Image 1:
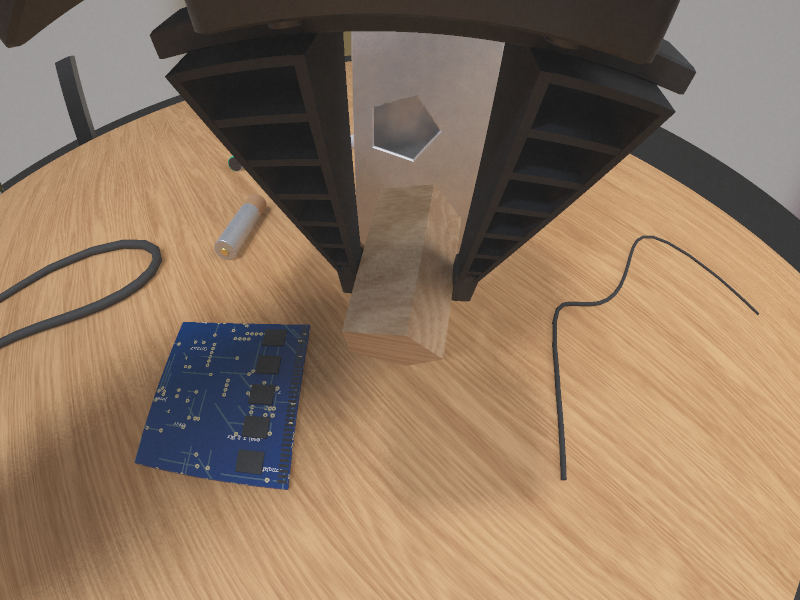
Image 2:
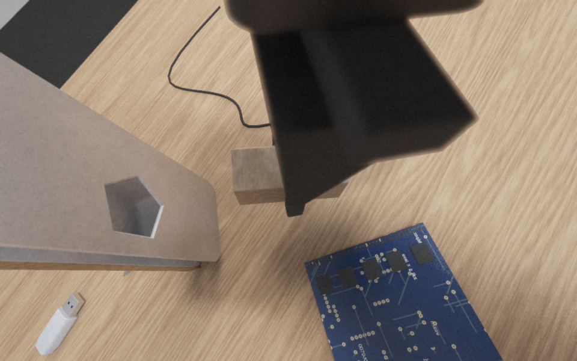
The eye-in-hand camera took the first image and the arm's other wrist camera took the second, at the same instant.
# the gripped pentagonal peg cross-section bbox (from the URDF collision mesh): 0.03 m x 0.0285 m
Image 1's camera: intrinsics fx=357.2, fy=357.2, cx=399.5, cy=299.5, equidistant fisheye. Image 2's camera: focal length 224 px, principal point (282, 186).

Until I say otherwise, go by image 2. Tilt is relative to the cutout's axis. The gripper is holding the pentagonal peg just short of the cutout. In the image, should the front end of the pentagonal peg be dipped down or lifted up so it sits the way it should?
down

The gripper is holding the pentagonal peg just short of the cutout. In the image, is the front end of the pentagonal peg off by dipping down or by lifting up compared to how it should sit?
up

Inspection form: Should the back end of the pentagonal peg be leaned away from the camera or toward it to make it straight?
The back end should be leaned 12° toward the camera.

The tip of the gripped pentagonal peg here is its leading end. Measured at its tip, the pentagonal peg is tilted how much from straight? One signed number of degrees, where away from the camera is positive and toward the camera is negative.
-12°

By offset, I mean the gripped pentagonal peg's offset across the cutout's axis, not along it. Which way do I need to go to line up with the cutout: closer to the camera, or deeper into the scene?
Closer to the camera.

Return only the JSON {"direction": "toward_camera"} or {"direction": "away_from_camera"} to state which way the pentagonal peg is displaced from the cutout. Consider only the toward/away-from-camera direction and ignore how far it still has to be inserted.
{"direction": "away_from_camera"}
